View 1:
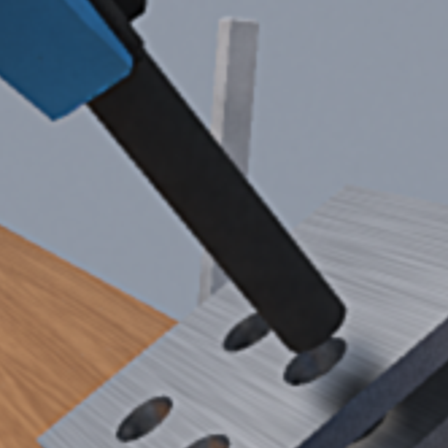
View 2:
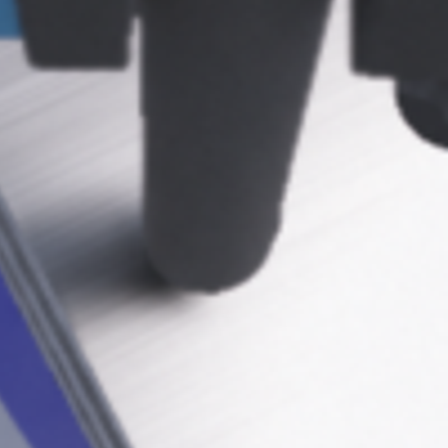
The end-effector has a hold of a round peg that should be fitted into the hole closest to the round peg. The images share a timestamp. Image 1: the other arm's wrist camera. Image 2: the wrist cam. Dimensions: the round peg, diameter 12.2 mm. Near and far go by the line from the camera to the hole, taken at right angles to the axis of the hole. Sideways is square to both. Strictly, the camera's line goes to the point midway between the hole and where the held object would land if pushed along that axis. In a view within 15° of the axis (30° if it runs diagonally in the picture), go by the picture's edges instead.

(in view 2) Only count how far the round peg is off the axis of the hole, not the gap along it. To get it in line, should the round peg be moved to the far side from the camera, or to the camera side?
To the far side from the camera, 4.4 mm.
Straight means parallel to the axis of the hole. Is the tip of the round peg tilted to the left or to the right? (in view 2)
The tip is tilted to the right.
